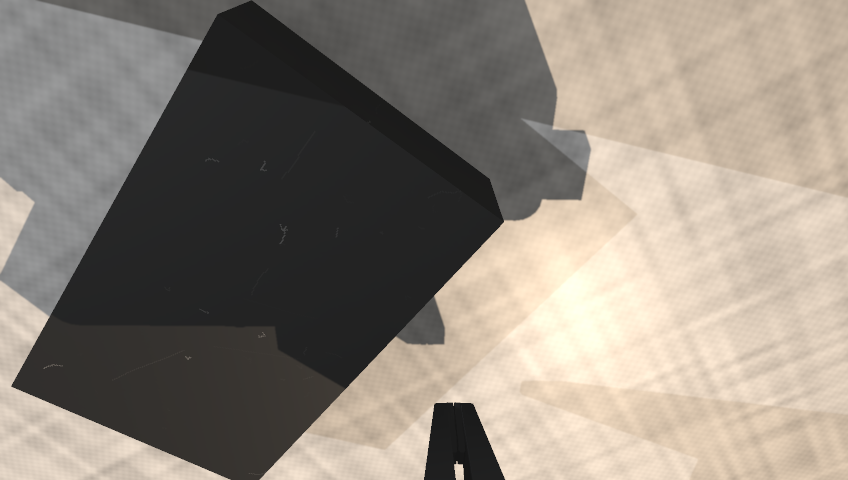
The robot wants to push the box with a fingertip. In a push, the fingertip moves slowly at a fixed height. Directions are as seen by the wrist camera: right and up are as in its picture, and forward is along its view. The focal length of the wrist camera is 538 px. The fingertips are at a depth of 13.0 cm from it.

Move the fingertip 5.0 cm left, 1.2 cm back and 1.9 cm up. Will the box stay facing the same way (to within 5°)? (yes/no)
no

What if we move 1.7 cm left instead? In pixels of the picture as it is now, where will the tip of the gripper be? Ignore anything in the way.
(382, 408)

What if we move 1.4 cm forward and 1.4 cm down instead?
(450, 442)
